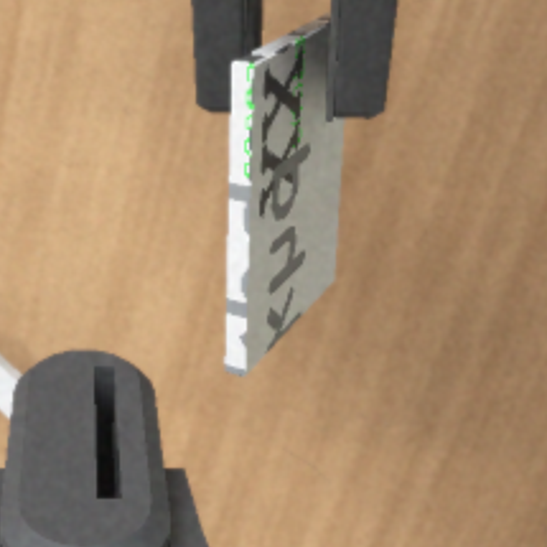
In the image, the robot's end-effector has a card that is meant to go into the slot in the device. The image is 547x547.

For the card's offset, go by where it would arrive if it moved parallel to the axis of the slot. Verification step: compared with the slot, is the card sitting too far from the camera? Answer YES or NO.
YES
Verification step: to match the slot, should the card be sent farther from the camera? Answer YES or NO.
NO
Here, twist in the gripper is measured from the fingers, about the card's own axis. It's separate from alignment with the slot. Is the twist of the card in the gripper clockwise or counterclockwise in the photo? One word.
clockwise
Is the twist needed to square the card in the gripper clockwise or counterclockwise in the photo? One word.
counterclockwise
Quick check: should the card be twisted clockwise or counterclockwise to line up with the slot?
counterclockwise
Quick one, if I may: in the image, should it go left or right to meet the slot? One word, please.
left
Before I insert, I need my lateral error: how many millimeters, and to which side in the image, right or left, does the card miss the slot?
19 mm, right
